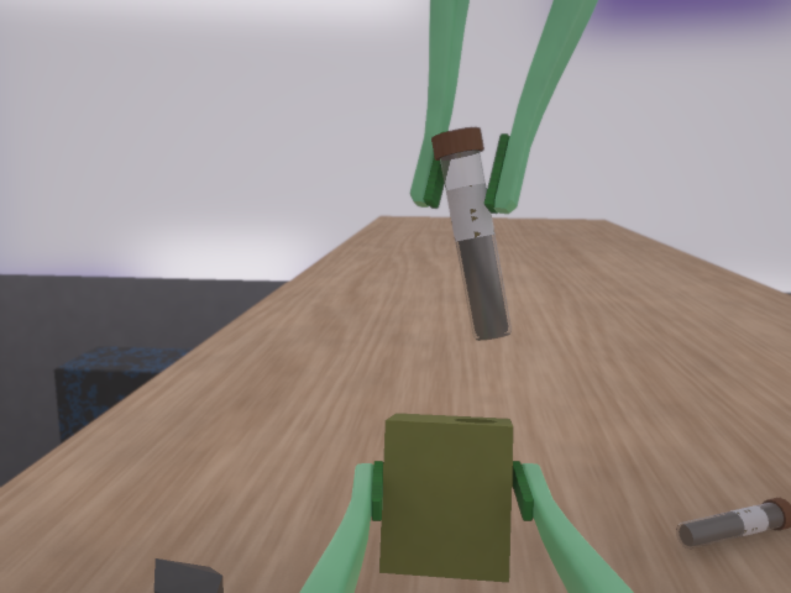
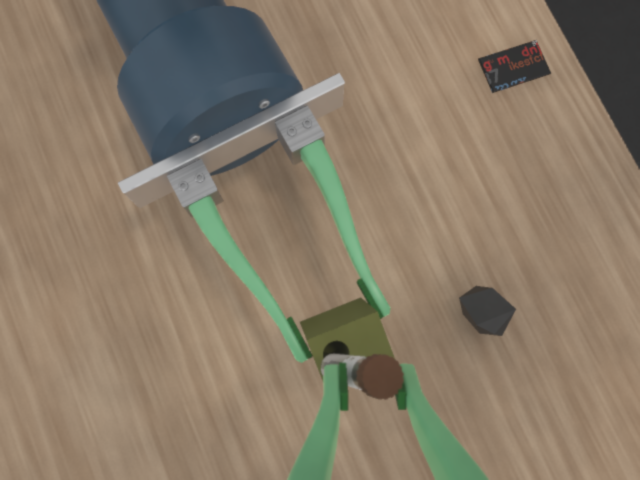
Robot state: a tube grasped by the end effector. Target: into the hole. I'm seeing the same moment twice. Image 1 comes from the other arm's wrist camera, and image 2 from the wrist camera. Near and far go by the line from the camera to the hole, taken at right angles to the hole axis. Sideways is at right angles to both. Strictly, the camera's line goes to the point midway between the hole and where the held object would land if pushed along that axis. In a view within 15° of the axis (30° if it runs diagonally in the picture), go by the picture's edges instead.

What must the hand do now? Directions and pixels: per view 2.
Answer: Tilt the tube's tail end 12.9° left and 7.6° to the far side, pivoting on its tip. Shift the tube 3.4 mm right and 2.6 mm to the far side. Then guide it straight in.
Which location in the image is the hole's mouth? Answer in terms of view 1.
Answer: (475, 420)
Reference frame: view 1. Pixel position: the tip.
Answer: (493, 336)
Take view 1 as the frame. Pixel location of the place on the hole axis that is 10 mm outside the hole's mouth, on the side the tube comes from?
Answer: (477, 381)
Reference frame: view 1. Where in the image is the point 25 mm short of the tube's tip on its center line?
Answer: (475, 239)
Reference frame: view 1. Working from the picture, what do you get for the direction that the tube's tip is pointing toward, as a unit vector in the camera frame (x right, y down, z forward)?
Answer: [0.19, 0.98, 0.06]
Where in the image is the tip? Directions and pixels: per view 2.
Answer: (333, 367)
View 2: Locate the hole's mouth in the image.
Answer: (336, 353)
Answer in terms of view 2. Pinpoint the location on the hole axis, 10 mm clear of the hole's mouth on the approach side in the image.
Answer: (339, 360)
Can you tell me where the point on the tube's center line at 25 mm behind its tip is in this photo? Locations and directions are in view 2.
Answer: (354, 371)
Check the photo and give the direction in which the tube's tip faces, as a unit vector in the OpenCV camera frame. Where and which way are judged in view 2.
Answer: [-0.26, 0.15, 0.95]
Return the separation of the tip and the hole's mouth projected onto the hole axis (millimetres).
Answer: 21.6
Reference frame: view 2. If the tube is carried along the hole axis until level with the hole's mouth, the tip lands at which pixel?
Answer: (325, 352)
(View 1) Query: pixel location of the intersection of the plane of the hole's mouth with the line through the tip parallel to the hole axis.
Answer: (490, 422)
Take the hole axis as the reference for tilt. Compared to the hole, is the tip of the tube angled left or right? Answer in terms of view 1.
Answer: Right.
